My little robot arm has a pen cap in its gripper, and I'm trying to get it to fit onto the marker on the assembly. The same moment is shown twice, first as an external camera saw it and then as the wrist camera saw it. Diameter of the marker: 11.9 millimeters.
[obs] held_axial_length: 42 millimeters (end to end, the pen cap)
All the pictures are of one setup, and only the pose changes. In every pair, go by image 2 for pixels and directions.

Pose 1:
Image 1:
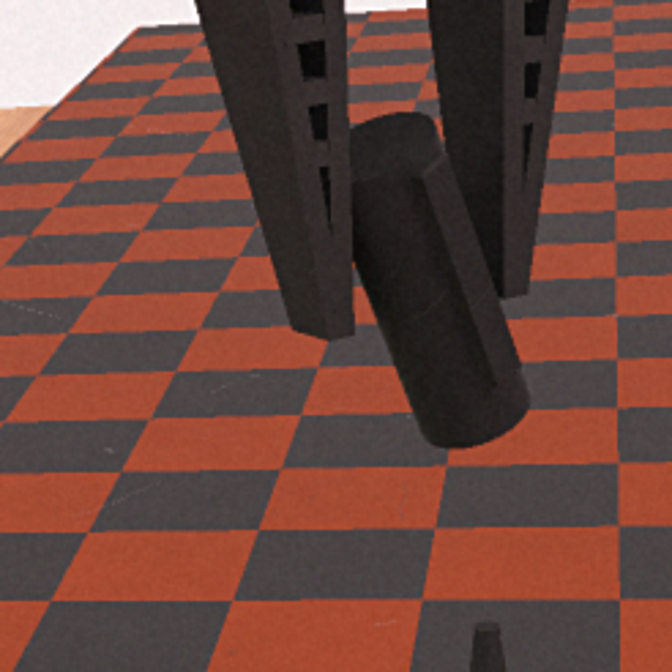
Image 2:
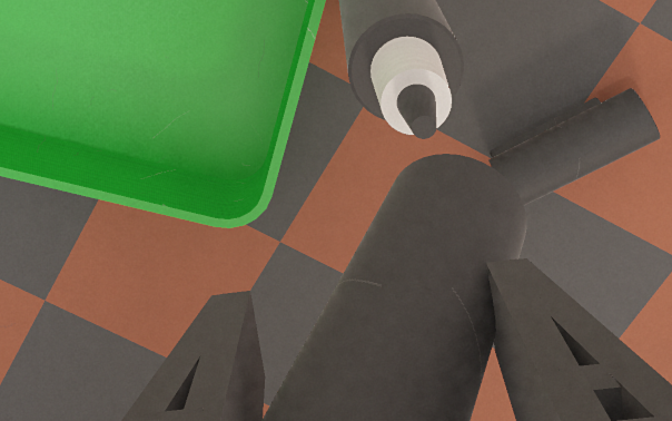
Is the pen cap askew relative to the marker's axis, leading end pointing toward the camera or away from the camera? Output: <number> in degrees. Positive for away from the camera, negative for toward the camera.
0
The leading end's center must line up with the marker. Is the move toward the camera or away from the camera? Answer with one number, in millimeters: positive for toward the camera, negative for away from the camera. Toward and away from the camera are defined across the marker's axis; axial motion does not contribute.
-2
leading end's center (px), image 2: (456, 213)

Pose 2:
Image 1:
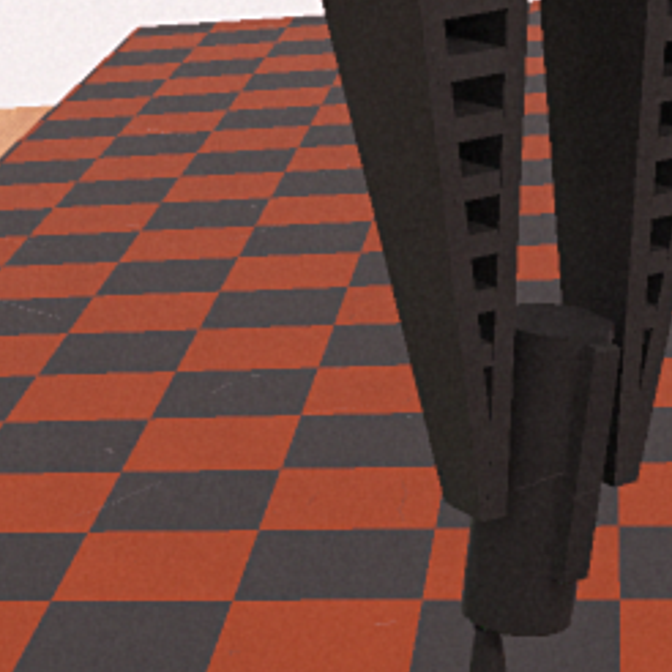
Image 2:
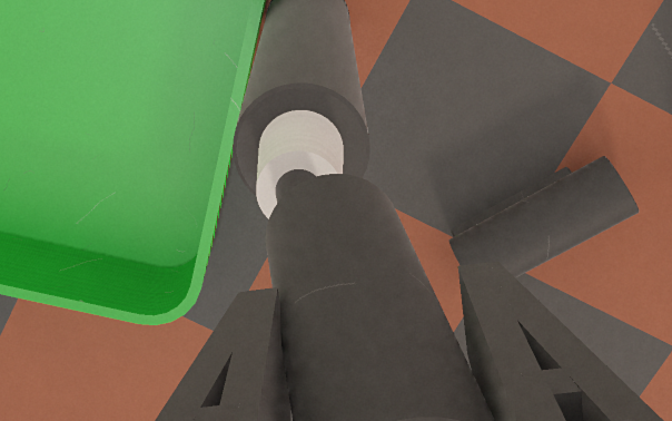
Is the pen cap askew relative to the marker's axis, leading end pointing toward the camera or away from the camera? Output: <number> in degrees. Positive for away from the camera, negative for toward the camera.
-3
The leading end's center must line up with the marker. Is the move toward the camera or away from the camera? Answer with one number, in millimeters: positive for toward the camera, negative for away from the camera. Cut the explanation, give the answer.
1
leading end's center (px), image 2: (332, 234)
